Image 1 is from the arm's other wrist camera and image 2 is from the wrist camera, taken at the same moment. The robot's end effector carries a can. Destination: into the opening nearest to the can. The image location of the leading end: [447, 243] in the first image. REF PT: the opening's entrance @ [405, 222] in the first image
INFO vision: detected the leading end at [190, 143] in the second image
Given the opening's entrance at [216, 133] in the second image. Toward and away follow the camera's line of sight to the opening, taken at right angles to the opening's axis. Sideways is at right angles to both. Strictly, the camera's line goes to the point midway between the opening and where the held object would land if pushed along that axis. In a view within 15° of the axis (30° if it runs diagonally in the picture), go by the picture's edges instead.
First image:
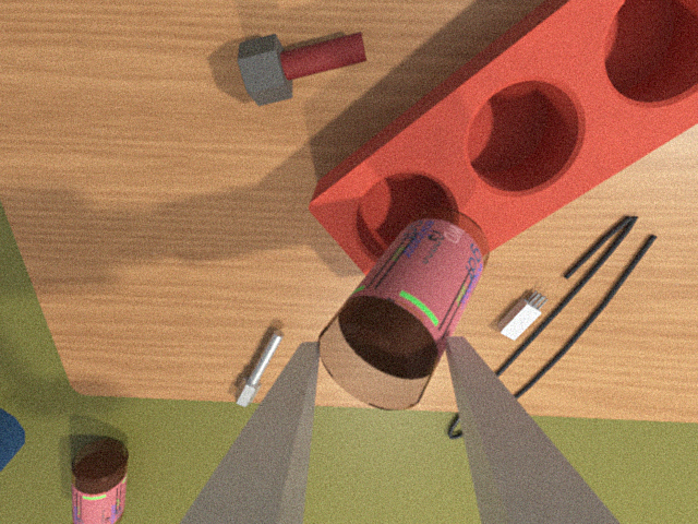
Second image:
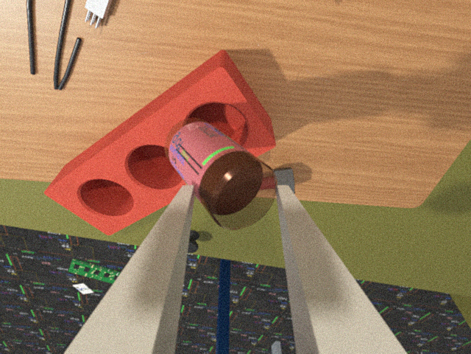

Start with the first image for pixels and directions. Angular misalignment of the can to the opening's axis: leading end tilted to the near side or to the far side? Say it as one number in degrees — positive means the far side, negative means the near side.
-1

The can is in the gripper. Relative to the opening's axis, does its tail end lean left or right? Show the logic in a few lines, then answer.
Leading end at [447, 243]
50 mm back along its center line: [400, 316]
If it were straight, that would be at [473, 305]
The difference has a component of 72.8 px left
At about 2.9 px/mm, that's 72.8 / 2.9 = 25.1 mm
Its tail end leans asin(25.1 / 50) = 30° that way, so its leading end points right
Answer: left

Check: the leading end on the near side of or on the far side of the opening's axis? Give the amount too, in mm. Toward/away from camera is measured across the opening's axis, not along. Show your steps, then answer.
The first image: leading end at [447, 243], opening at [405, 222]
The second image: leading end at [190, 143], opening at [216, 133]
Let g be the gap along the axis, d the offset away from the first image's camera, and s the offset to the right in the first image
s ≈ 15.3 mm
In the first image it looks 13.3 mm out along the axis: 0.38 g + 0.92 d - 0.09 s = 13.3
In the second image it looks 9.2 mm out along the axis: 0.52 g - 0.78 d + 0.35 s = 9.2
Solving: g = 19.3 mm, d = 8.0 mm
Answer: 8.0 mm to the far side
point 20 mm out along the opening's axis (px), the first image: [408, 239]
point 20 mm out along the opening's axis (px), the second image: [215, 148]
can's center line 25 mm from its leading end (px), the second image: [204, 157]
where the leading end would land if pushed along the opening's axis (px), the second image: [193, 129]
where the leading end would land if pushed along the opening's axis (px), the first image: [440, 226]
